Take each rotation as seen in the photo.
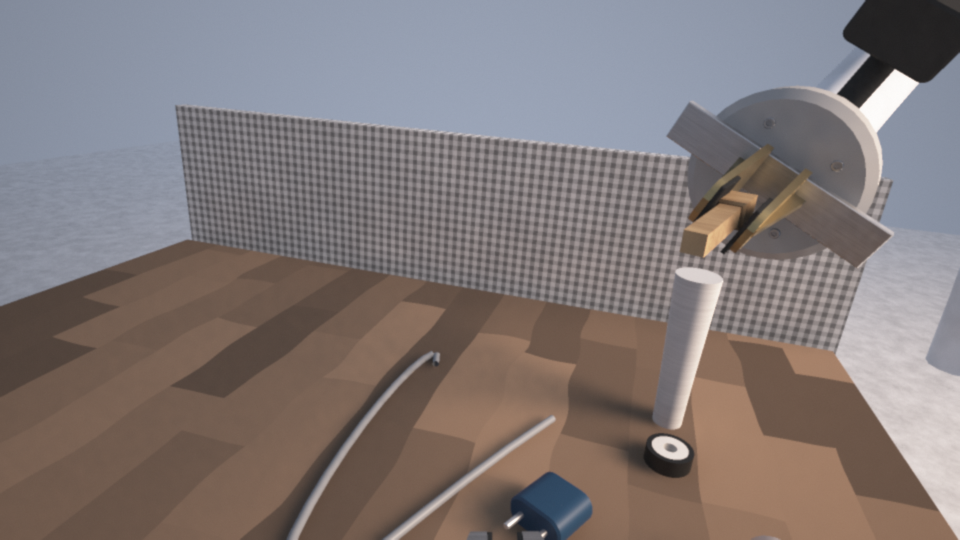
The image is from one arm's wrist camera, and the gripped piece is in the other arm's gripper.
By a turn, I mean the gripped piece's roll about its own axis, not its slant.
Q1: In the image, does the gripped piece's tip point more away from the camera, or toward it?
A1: toward
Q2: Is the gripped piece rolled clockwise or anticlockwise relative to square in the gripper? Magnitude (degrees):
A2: 26° anticlockwise
